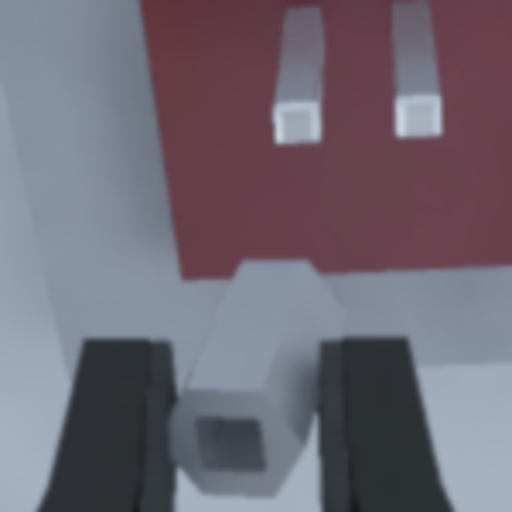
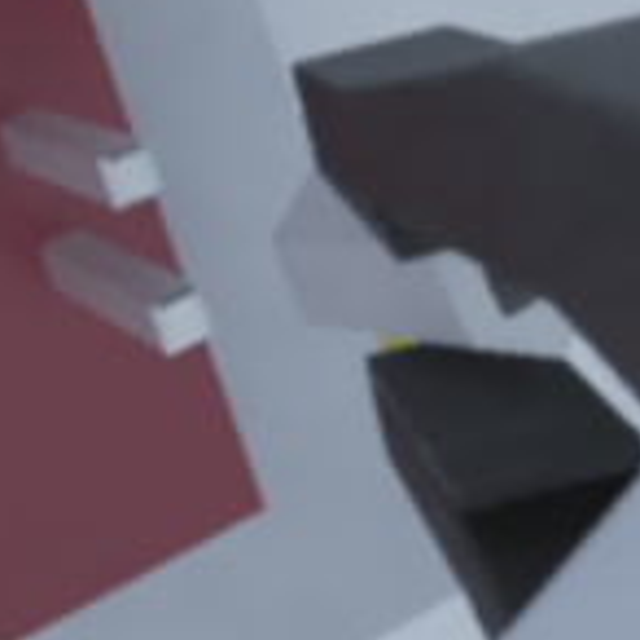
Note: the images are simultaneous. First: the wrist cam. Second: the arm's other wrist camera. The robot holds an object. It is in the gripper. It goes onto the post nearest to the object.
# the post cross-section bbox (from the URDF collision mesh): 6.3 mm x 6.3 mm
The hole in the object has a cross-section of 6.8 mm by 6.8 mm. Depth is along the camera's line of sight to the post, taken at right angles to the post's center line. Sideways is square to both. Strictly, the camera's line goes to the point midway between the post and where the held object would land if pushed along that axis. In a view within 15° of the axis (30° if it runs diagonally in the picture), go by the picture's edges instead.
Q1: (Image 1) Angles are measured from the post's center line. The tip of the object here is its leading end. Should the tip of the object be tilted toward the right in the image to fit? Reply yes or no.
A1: no

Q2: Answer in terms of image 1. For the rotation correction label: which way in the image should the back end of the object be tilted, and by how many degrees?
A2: Right, 9°
